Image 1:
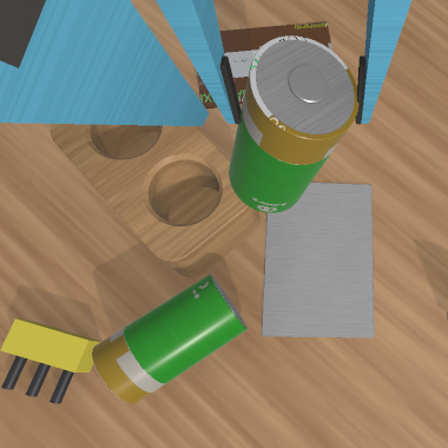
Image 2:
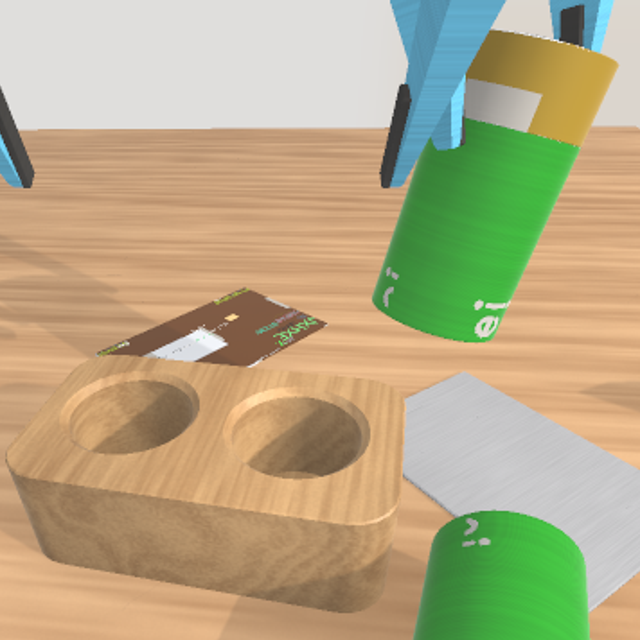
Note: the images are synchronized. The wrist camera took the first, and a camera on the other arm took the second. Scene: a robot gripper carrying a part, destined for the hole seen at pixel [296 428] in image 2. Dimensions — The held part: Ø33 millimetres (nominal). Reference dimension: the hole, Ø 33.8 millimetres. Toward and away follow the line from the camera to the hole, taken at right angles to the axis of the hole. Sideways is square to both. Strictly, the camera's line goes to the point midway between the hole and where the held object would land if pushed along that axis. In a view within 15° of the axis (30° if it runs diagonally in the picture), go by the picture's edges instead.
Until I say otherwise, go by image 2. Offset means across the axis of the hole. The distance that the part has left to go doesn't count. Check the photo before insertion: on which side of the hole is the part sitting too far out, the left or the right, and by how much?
The right, 31.6 mm

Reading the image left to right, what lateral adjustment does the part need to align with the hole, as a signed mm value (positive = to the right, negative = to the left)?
-31.6 mm

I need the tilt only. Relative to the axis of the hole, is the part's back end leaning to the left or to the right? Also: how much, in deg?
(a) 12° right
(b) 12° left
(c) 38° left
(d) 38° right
a

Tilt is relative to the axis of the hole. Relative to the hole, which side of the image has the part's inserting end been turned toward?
Left

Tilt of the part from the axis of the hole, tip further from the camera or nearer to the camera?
Nearer

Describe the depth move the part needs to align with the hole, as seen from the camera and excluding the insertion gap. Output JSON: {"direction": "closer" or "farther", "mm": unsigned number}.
{"direction": "closer", "mm": 28.3}

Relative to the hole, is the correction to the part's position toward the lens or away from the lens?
Toward the lens
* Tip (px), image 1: (267, 177)
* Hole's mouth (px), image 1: (182, 189)
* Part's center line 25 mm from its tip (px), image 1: (280, 148)
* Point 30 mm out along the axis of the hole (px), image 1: (159, 155)
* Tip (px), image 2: (431, 316)
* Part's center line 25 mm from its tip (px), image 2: (469, 220)
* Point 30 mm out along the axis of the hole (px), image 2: (297, 324)
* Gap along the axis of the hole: 19.6 mm
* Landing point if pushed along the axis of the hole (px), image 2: (420, 378)
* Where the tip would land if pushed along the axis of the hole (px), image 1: (271, 196)
